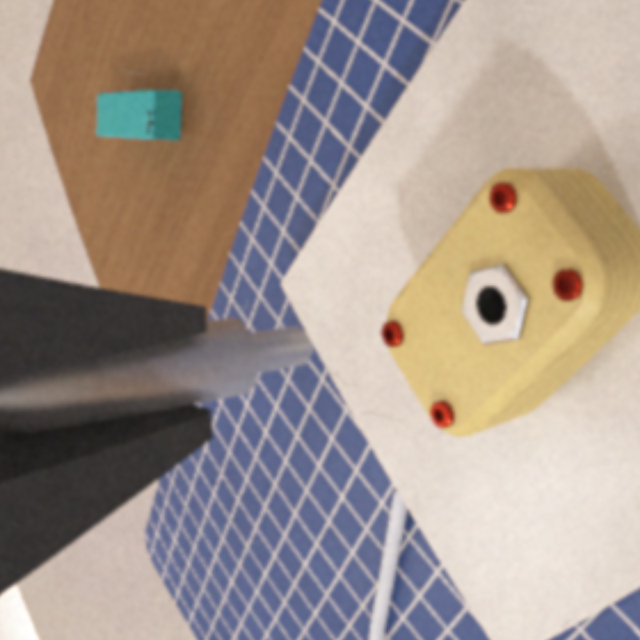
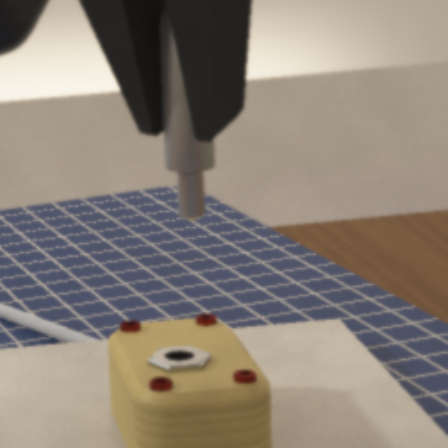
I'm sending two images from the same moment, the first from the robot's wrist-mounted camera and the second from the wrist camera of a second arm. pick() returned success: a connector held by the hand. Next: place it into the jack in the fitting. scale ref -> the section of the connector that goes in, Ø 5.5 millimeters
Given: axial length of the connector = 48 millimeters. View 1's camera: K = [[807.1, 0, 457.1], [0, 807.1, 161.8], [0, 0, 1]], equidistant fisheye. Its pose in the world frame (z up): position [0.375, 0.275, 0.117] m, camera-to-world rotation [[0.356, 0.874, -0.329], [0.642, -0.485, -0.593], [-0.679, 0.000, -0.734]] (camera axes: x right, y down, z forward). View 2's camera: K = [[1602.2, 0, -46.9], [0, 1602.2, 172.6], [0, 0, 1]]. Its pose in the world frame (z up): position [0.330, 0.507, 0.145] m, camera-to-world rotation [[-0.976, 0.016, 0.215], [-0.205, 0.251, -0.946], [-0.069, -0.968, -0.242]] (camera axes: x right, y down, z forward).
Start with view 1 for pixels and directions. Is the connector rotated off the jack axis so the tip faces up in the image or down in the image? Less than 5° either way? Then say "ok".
ok
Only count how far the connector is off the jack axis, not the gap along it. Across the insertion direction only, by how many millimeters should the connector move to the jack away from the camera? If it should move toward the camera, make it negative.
-13.0 mm
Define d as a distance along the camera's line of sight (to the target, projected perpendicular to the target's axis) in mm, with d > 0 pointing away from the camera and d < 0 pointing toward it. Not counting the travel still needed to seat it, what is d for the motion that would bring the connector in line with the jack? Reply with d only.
-13.0
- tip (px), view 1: (303, 344)
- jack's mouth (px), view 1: (491, 305)
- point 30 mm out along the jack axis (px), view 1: (334, 335)
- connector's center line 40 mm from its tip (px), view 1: (28, 387)
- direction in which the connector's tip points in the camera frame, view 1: [0.68, 0.00, 0.73]
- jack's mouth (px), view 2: (179, 355)
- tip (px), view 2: (191, 217)
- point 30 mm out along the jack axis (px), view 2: (174, 215)
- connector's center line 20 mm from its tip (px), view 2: (188, 124)
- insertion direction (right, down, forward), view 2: [0.07, 0.97, 0.24]
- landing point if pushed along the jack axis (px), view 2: (195, 334)
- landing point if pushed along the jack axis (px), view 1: (432, 320)
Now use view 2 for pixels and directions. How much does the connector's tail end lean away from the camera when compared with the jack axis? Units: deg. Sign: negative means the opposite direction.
0
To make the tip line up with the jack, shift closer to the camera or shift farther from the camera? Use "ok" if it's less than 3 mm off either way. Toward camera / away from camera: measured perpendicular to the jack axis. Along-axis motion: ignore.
closer
